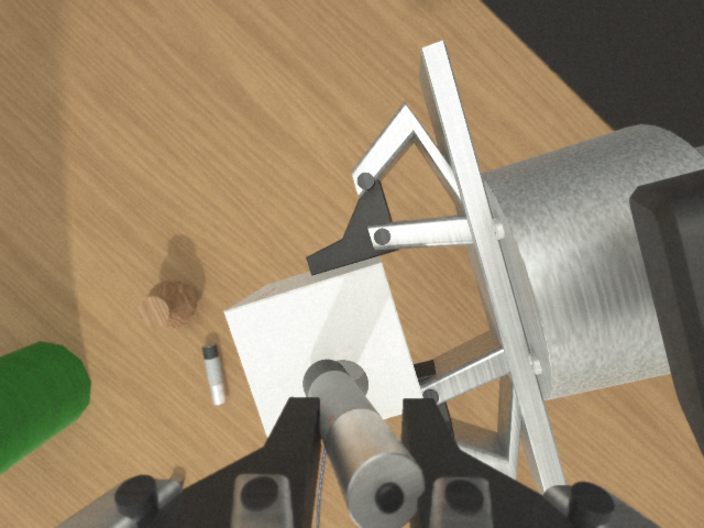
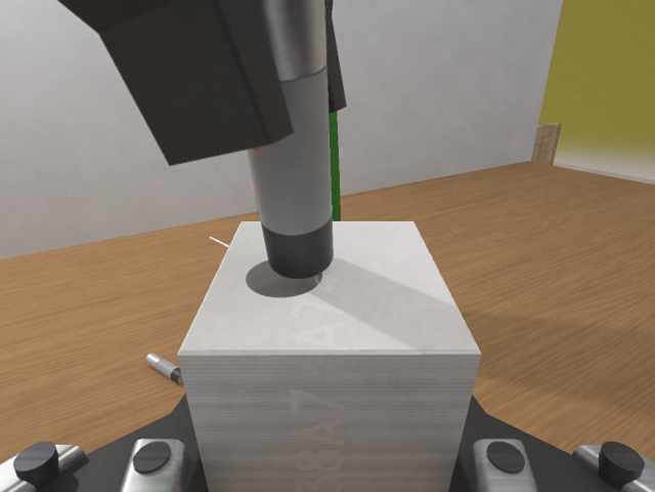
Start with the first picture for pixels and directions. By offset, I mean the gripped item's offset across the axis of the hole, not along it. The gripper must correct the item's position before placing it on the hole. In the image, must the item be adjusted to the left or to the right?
To the right

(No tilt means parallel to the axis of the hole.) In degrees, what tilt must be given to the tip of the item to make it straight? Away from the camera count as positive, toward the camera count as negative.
-5°

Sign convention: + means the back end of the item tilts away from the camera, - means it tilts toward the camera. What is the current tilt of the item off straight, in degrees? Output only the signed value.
-5

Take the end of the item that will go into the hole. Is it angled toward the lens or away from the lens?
Away from the lens

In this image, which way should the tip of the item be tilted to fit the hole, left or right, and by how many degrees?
Right, 15 degrees

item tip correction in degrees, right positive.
15
